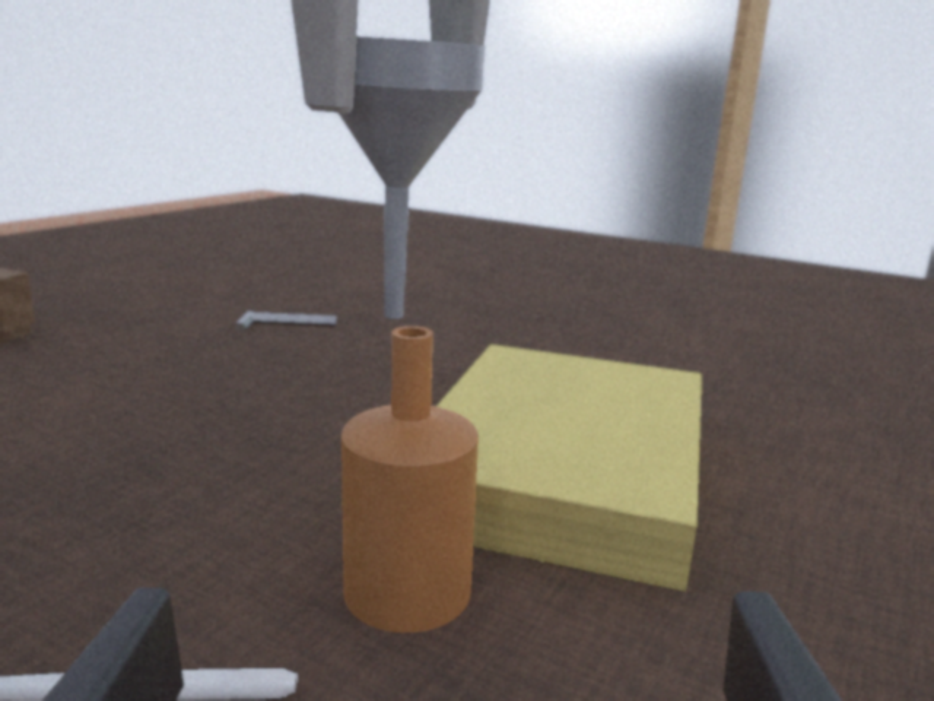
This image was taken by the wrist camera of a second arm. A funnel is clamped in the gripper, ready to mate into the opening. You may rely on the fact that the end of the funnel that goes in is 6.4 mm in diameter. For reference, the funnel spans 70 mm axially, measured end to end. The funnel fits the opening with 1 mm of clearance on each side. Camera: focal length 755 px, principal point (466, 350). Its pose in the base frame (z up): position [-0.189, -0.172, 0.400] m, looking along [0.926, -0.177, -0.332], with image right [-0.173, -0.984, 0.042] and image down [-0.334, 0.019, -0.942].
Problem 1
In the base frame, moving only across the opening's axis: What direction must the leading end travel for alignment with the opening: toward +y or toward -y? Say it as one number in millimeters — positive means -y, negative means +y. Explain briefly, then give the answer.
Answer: Move to the right ≈ 5.3 mm, along [-0.10, -1.00, 0.00]
Move further from the camera ≈ 10.2 mm, along [1.00, -0.10, 0.00]
y: 5.3 × -1.0 + 10.2 × -0.1 = -6.3 mm
Answer: 6.3

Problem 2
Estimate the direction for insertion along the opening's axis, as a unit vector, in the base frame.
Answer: [0.00, 0.00, -1.00]

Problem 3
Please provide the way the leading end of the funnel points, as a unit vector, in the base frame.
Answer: [0.03, 0.01, -1.00]

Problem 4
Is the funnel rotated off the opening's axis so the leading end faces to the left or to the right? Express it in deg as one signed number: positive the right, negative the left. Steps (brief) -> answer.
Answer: Leading end at (393, 315)
50 mm back along its center line: (398, 125)
If it were straight, that would be at (395, 124)
The difference has a component of 3.3 px to the right
At about 4.01 px/mm, that's 3.3 / 4.01 = 0.8 mm
Its upper end leans asin(0.8 / 50) = 1° that way, so its leading end points to the left
Answer: -1

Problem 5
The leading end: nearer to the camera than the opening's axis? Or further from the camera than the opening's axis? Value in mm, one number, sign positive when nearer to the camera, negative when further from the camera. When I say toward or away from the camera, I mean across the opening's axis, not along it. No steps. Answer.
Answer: 10.2

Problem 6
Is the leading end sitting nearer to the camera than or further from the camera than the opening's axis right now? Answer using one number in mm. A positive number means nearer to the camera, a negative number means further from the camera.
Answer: 10.2

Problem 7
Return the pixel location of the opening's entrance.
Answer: (412, 332)

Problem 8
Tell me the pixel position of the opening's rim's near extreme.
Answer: (412, 337)

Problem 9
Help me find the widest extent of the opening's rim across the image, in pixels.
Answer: 29 px

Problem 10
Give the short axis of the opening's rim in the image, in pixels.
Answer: 9 px

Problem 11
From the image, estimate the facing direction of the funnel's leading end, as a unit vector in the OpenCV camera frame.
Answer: [-0.06, 0.93, 0.35]

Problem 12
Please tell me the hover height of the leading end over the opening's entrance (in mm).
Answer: 8.2 mm

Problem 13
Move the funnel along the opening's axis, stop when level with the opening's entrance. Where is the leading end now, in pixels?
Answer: (393, 343)
